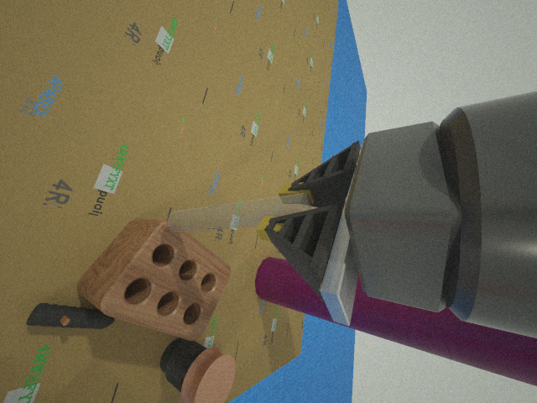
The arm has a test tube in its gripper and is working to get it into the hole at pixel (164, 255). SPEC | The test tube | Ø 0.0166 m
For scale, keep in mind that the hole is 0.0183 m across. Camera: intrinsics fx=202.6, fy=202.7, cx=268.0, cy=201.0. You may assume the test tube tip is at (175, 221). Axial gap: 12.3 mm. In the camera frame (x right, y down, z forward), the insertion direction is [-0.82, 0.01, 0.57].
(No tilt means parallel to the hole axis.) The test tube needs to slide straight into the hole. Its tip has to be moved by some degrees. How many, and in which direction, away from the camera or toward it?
4 degrees, away from the camera.
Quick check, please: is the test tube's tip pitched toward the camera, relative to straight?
Yes
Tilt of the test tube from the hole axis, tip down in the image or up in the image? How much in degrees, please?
7° down
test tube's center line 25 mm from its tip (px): (198, 219)
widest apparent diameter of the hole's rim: 25 px
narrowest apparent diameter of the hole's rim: 20 px
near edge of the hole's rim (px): (153, 254)
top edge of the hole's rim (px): (168, 244)
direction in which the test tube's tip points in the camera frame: [-0.88, 0.11, 0.47]
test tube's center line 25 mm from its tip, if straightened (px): (195, 222)
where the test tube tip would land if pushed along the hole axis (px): (167, 220)
